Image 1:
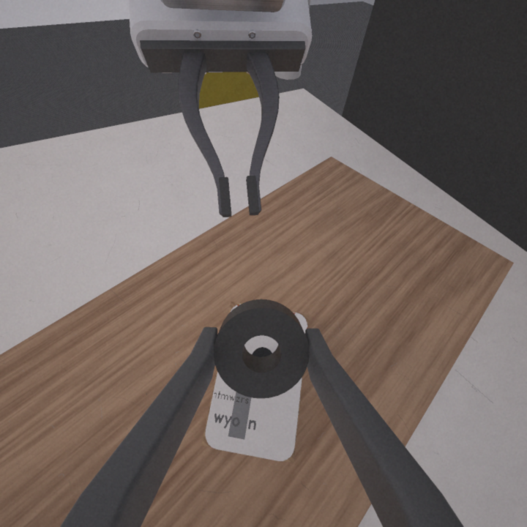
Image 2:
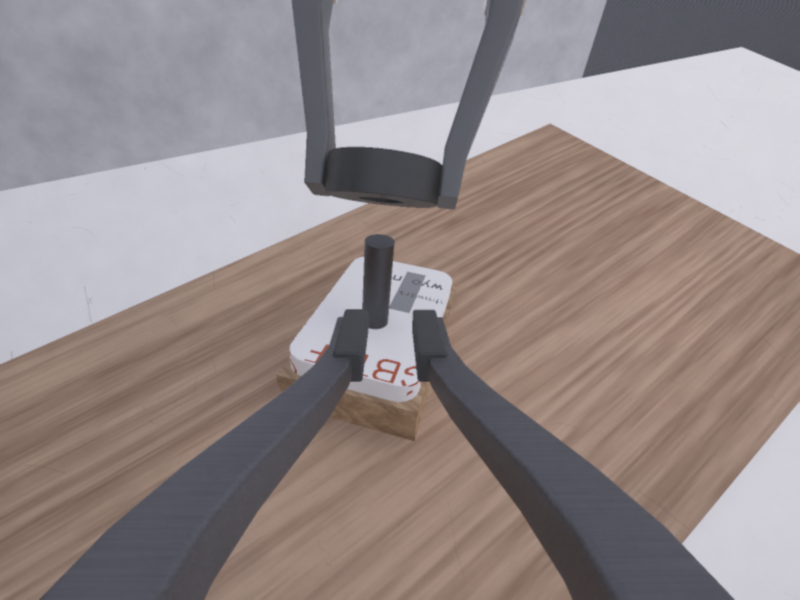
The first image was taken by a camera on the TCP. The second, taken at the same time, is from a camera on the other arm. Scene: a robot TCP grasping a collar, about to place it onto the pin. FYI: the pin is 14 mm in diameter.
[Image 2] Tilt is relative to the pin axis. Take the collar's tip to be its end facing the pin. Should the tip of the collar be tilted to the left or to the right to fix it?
The tip should be tilted to the right.
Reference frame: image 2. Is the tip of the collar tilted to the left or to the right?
The tip is tilted to the left.
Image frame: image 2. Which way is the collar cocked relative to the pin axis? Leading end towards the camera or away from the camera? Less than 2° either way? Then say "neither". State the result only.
towards
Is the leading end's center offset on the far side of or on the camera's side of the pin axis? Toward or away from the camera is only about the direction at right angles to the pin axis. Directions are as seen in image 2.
camera's side
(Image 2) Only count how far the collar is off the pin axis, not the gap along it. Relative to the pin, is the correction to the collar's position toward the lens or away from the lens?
Away from the lens
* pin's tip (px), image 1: (262, 358)
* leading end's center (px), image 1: (261, 340)
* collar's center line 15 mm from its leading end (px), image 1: (261, 353)
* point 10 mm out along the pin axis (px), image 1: (262, 358)
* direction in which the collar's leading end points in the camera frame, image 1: [-0.02, -0.13, 0.99]
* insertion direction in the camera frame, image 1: [-0.01, 0.34, 0.94]
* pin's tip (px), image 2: (379, 241)
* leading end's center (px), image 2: (381, 200)
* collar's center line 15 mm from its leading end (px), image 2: (385, 162)
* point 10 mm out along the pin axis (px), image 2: (380, 220)
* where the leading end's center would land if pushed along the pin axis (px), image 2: (378, 250)
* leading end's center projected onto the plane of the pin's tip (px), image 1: (261, 342)
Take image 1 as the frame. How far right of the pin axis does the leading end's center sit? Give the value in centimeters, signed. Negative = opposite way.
-0.08
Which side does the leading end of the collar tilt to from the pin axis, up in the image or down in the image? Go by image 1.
up
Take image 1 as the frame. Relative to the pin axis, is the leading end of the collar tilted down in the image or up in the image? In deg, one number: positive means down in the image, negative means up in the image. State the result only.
-27
